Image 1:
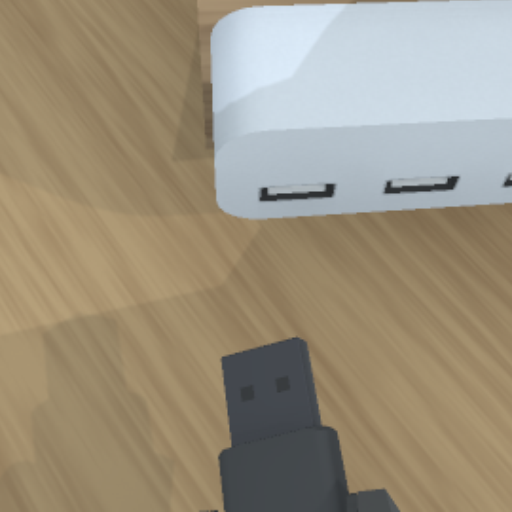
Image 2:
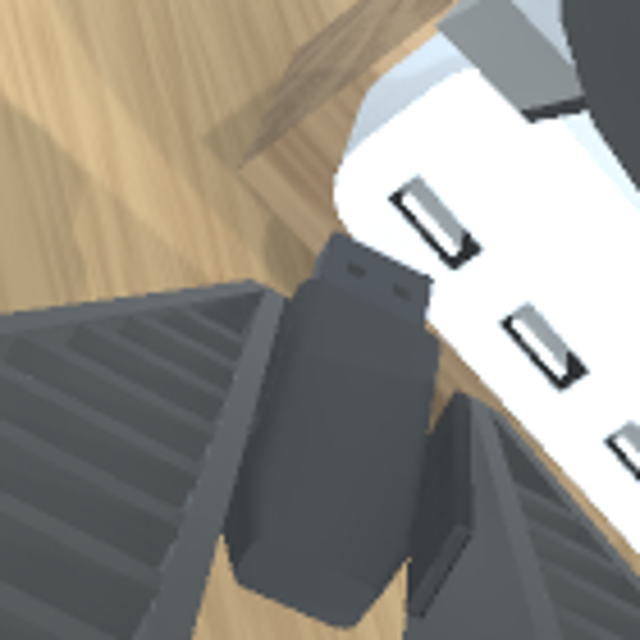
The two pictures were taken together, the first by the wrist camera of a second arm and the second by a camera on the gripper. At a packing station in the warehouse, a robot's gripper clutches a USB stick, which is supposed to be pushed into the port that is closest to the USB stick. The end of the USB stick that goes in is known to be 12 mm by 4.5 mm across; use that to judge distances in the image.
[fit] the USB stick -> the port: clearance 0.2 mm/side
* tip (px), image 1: (264,348)
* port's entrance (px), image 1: (297,192)
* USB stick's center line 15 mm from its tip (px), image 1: (281,463)
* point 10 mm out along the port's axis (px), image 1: (303,249)
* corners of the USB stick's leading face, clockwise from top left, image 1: (220,356), (298,335), (307,340), (231,360)
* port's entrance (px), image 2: (435,223)
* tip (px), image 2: (375,267)
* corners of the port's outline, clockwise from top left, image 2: (387,197), (418,174), (483,249), (452,271)
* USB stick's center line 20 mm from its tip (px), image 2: (350,378)
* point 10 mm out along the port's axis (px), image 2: (428,259)
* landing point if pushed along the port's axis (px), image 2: (399,177)
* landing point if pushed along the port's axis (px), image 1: (253,193)
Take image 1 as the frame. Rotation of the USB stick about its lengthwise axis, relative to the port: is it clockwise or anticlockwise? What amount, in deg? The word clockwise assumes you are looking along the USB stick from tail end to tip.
22 deg anticlockwise
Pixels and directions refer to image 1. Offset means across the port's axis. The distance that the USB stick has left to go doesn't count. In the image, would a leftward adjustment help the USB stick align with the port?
No
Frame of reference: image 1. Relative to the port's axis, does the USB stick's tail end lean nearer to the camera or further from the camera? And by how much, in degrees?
5 deg further
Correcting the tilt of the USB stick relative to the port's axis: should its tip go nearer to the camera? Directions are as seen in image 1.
no
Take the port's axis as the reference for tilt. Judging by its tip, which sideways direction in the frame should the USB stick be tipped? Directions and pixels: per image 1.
Right
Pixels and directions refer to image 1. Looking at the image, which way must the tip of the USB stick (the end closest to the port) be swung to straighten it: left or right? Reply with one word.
right
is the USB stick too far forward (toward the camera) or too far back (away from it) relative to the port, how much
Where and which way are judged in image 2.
too far forward, 4.8 mm
